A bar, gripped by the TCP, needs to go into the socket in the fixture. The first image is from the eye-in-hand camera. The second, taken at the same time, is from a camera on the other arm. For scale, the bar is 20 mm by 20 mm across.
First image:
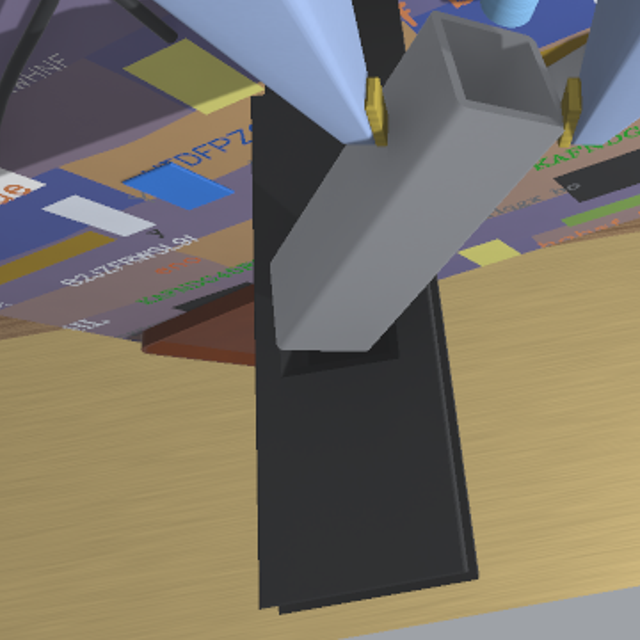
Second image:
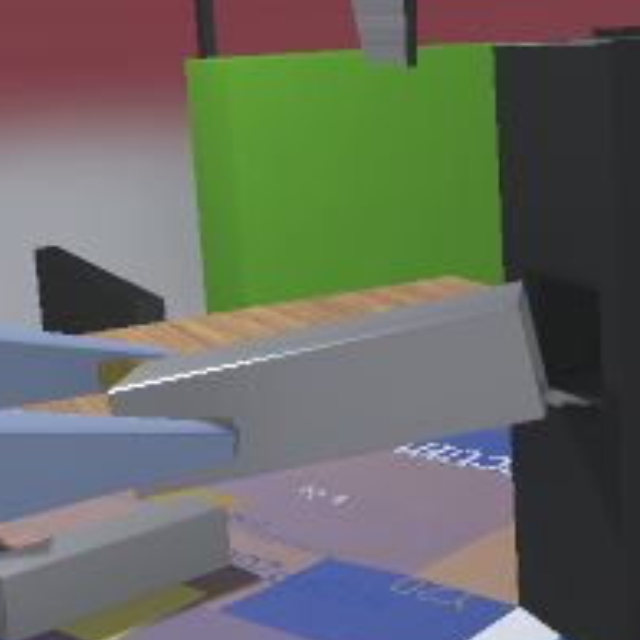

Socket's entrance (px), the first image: (336, 309)
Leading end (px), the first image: (320, 304)
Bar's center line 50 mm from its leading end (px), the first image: (432, 156)
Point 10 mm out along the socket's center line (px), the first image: (328, 296)
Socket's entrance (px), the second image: (561, 341)
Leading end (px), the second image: (533, 347)
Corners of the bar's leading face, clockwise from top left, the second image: (522, 278), (547, 385), (545, 420), (517, 304)
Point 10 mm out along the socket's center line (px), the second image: (512, 350)
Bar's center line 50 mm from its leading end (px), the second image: (257, 404)
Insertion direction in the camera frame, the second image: [0.89, -0.12, 0.45]
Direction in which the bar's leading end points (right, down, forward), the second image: [0.97, -0.21, -0.14]
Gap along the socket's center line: 7.1 mm
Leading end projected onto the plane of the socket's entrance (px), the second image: (568, 340)
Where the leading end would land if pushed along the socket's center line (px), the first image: (326, 314)
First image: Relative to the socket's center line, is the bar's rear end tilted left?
No
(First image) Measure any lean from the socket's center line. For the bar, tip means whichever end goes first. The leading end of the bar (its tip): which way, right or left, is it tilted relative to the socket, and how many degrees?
Left, 31°
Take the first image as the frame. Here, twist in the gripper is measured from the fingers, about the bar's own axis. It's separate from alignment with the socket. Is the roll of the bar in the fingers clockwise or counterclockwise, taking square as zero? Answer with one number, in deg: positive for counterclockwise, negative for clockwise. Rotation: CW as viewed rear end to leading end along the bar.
16
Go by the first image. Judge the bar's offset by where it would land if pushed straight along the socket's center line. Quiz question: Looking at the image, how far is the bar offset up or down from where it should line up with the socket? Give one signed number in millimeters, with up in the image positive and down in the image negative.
-1.0 mm
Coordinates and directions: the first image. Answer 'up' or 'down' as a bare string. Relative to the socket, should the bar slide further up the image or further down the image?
up
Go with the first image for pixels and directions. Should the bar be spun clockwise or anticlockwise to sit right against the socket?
clockwise
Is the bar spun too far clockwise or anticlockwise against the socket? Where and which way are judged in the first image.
anticlockwise
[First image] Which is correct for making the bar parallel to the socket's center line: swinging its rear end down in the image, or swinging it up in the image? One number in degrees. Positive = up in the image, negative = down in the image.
-15
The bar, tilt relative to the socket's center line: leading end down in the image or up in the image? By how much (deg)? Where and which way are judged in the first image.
Down, 15°
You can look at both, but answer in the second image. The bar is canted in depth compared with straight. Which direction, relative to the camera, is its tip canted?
Toward the camera
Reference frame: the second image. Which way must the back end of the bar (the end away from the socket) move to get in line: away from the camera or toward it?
Toward it
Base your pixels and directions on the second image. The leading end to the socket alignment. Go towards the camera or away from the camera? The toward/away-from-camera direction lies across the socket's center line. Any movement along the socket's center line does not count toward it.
Away
